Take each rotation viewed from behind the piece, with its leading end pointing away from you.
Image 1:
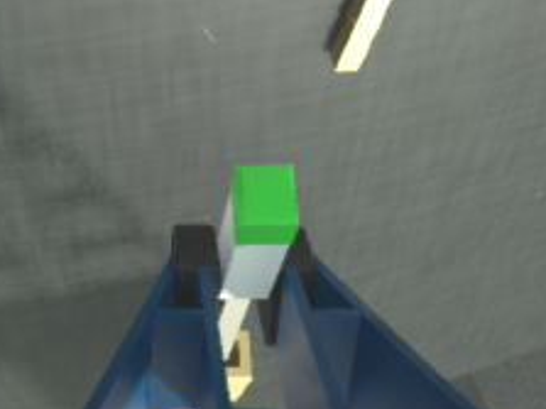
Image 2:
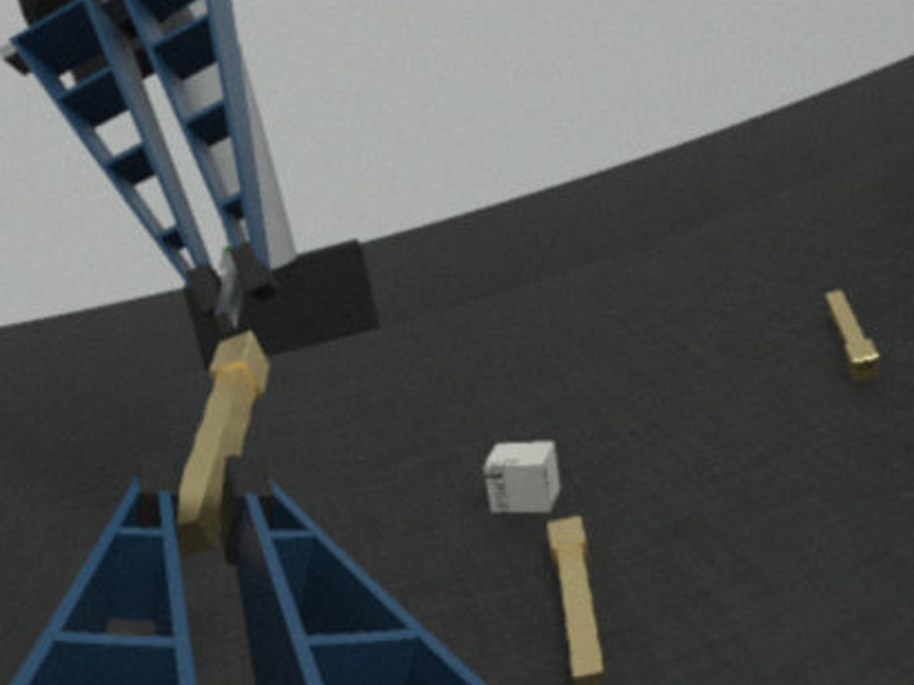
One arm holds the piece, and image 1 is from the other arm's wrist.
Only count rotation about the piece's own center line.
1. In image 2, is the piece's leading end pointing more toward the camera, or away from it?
away

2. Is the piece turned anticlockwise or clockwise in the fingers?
anticlockwise
